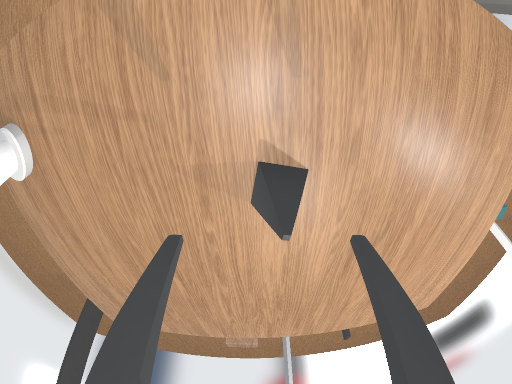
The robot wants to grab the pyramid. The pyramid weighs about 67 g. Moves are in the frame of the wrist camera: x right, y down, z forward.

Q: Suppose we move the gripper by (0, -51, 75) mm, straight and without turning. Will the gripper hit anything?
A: No.

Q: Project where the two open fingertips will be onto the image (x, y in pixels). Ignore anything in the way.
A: (209, 164) and (317, 166)

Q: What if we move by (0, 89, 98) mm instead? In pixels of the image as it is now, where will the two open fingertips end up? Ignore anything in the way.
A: (217, 298) and (307, 298)

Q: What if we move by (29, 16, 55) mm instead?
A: (239, 244) and (354, 241)
